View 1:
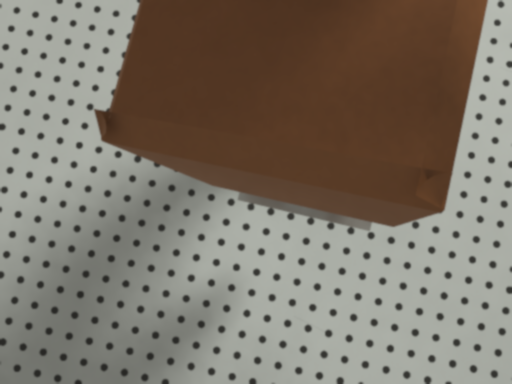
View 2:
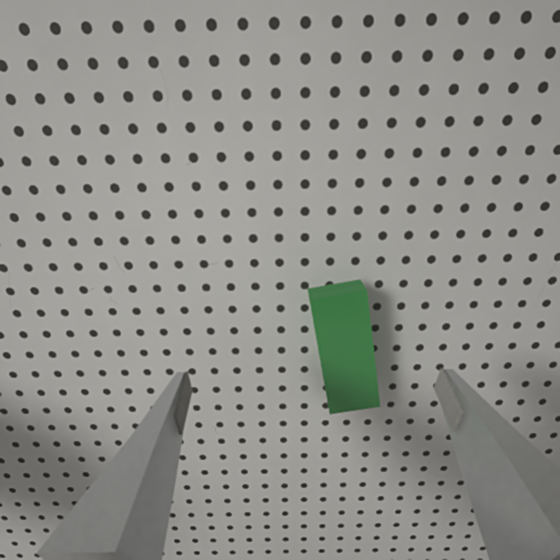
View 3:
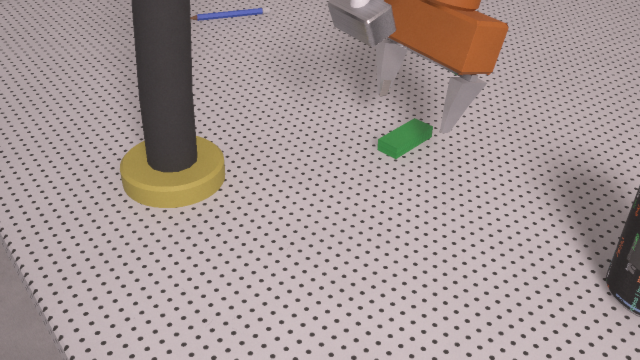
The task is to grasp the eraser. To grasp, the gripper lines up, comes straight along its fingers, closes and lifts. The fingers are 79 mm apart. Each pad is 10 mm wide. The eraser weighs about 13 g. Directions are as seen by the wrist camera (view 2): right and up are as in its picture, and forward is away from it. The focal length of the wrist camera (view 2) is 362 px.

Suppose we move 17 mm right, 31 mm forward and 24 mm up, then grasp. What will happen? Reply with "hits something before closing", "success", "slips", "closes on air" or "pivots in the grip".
success

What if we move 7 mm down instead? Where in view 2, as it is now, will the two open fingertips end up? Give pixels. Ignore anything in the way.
[190, 403] and [436, 400]

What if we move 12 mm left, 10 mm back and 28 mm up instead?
[140, 296] and [410, 292]
